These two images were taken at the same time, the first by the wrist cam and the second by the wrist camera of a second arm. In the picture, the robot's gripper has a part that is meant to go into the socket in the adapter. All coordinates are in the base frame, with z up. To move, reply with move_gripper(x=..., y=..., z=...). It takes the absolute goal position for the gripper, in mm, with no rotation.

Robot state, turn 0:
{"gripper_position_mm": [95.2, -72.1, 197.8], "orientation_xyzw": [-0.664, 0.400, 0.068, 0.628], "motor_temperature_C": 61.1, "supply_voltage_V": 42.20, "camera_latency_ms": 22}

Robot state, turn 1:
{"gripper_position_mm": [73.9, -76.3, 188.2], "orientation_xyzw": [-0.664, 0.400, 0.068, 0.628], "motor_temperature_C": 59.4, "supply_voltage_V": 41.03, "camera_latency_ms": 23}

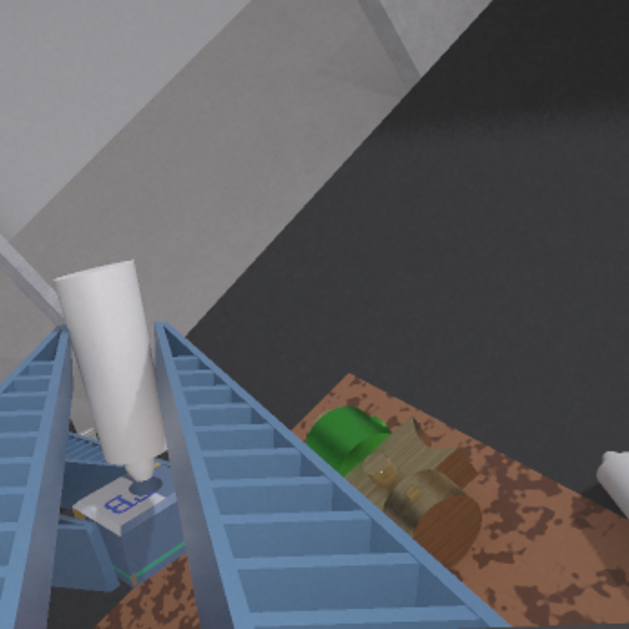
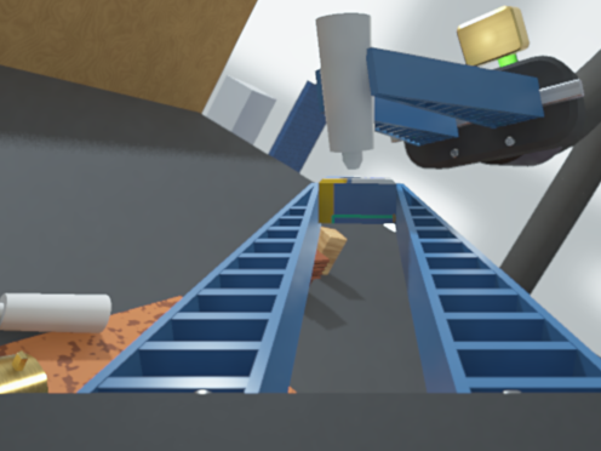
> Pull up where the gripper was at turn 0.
[95.2, -72.1, 197.8]
